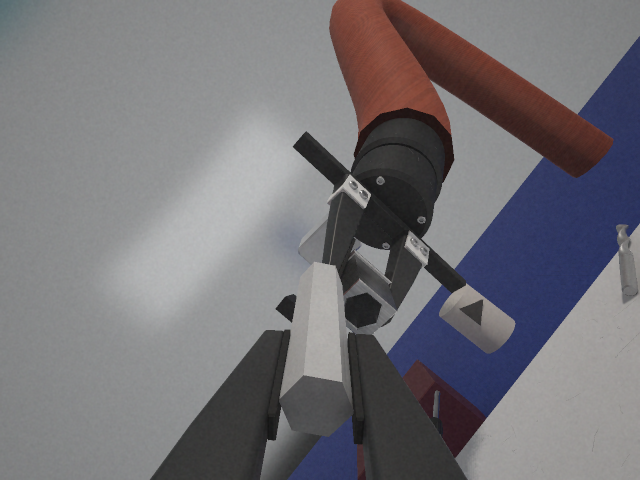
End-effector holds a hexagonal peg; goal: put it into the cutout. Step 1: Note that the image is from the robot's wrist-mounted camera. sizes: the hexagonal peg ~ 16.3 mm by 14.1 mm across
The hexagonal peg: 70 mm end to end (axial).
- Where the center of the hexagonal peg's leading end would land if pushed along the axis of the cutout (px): (321, 270)
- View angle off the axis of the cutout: 28 degrees

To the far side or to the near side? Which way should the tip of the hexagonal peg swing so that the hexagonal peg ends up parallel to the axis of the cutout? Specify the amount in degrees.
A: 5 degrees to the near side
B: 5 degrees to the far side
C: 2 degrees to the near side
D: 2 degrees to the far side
C

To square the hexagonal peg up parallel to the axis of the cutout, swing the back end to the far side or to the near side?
Far side
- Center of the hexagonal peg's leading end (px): (321, 280)

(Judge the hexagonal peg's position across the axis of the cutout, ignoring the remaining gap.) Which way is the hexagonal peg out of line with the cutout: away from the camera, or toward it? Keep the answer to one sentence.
It is out of line toward the camera.

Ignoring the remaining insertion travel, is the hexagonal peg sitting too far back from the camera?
No.
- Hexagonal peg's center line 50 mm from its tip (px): (318, 353)
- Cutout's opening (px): (362, 311)
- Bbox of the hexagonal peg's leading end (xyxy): [301, 262, 341, 299]
